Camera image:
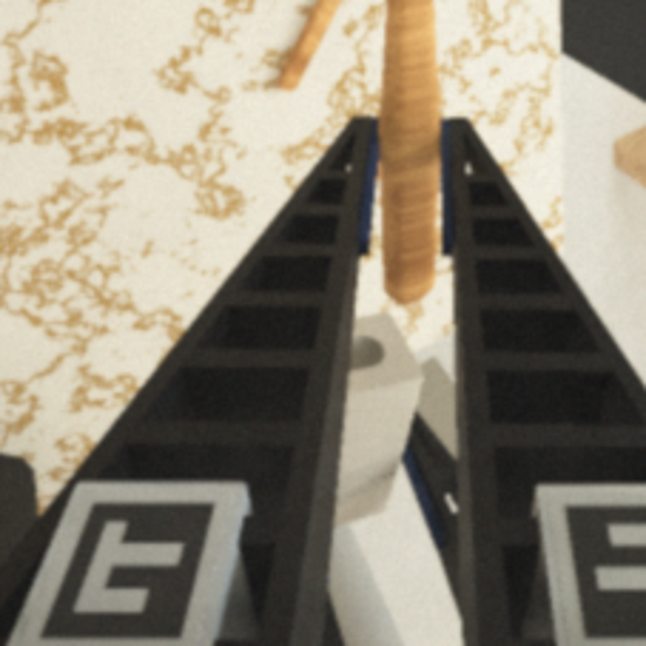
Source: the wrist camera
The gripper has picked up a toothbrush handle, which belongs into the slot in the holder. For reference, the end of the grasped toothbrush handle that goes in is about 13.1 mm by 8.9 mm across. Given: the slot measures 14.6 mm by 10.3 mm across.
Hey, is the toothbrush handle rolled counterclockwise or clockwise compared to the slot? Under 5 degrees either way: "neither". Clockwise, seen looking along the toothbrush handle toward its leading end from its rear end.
neither
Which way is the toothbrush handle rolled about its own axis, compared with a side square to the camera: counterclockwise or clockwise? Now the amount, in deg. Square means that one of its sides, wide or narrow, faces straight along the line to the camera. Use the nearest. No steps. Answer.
Counterclockwise, 23 degrees
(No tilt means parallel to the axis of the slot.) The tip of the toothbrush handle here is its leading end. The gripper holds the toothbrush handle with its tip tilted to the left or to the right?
The tip is tilted to the right.
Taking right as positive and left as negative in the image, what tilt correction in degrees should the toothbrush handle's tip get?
-9°
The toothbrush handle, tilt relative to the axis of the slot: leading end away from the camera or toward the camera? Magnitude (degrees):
Away, 6 degrees
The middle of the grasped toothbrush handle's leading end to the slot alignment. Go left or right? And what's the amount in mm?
Left, 10 mm
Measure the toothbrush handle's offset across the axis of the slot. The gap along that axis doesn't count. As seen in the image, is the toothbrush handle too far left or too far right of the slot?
Too far right
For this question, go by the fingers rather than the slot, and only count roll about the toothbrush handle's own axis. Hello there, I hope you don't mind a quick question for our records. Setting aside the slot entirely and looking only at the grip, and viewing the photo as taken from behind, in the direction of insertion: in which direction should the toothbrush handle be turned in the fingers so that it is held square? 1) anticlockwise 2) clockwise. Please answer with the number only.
2
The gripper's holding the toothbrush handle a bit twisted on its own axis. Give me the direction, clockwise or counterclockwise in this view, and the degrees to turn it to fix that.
Clockwise, 24°
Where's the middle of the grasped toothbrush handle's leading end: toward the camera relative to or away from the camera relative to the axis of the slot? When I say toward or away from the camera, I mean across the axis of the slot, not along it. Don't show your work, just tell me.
Away
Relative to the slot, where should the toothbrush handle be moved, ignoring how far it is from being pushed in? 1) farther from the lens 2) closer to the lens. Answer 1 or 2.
2
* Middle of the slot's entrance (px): x=356, y=352
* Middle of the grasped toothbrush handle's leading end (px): x=408, y=295
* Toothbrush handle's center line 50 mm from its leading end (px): x=409, y=126
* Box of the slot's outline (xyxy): [327, 336, 384, 370]
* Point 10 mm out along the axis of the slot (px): x=362, y=322
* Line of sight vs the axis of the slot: 44 degrees
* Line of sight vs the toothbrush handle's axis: 44 degrees
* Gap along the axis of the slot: 12 mm
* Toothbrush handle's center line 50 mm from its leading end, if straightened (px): x=450, y=120
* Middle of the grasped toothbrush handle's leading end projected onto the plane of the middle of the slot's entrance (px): x=400, y=331
